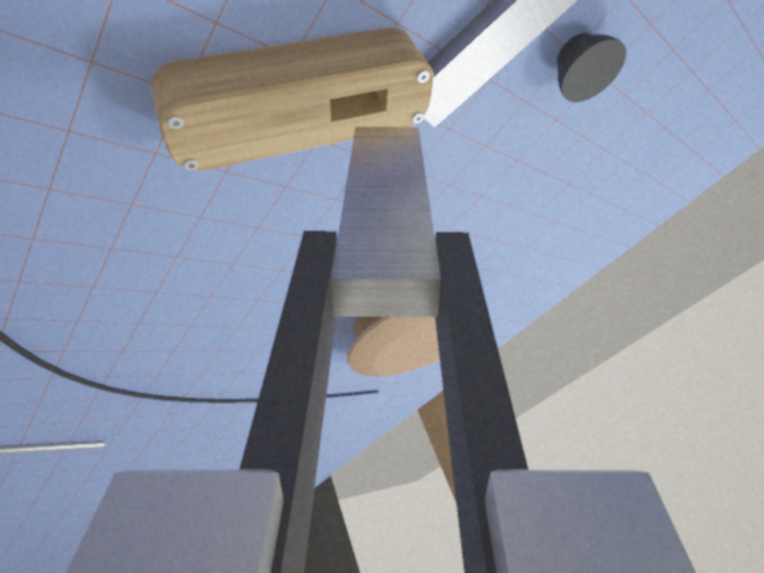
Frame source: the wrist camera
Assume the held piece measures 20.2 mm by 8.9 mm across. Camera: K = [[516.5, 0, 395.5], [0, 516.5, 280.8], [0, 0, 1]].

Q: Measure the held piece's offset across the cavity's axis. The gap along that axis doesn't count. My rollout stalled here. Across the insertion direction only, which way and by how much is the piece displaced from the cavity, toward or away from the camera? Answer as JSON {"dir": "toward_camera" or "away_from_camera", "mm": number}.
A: {"dir": "toward_camera", "mm": 1.6}
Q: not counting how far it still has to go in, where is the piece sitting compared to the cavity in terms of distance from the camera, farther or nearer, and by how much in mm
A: nearer, 1.6 mm
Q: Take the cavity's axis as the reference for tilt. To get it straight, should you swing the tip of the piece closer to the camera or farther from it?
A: closer
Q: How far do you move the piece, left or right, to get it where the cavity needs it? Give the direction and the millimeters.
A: 2.8 mm left
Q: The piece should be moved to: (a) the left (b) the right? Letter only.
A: a
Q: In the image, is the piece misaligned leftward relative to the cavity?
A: No
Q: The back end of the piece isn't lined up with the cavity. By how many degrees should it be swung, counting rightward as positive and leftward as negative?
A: +10°
